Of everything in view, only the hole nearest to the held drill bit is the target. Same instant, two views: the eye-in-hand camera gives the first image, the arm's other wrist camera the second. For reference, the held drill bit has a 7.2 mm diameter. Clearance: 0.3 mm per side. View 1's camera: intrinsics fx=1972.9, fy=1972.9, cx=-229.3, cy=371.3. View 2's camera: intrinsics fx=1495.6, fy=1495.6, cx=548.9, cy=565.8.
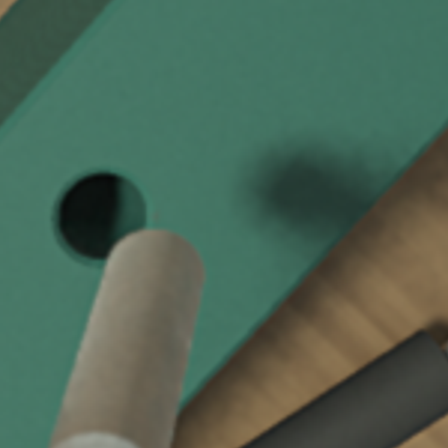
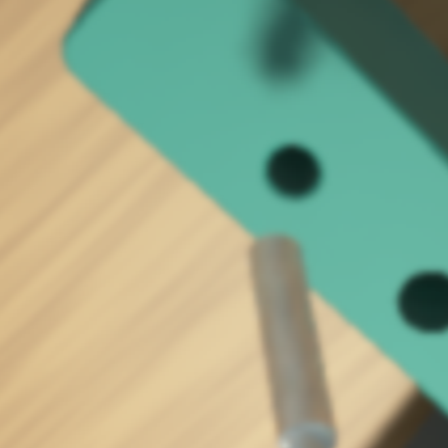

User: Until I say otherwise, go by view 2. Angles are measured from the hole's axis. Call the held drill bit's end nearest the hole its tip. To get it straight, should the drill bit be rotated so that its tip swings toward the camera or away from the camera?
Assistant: Away from the camera
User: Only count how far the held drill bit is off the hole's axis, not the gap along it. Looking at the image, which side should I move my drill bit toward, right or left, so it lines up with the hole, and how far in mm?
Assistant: Right, 1 mm
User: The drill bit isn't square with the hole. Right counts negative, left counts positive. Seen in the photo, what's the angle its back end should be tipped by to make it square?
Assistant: 12°
